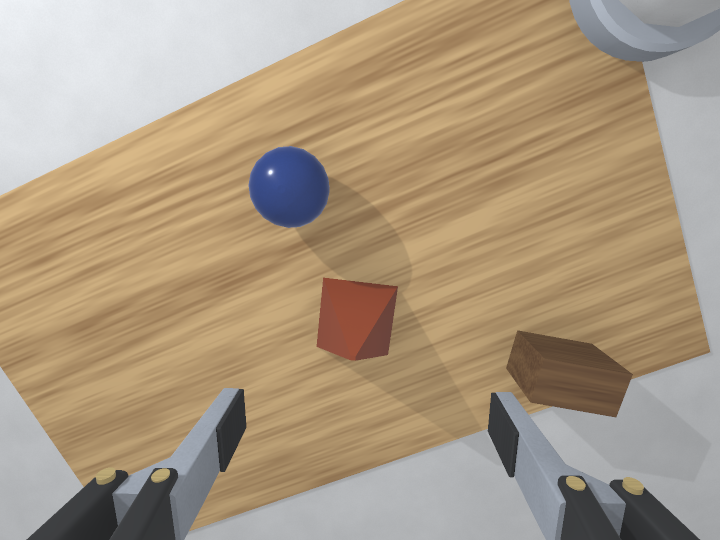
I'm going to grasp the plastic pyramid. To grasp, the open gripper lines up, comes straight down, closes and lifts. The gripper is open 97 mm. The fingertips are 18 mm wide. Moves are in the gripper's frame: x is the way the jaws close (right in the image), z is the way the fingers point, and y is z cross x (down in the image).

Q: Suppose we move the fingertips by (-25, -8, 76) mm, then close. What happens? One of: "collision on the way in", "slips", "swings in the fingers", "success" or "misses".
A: success

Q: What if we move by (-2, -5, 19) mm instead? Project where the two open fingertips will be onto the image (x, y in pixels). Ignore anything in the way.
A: (254, 372) and (473, 375)

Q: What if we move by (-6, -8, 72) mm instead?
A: (272, 322) and (441, 324)

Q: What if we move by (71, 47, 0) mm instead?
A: (419, 508) and (650, 513)

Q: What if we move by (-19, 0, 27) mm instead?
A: (222, 374) and (430, 376)
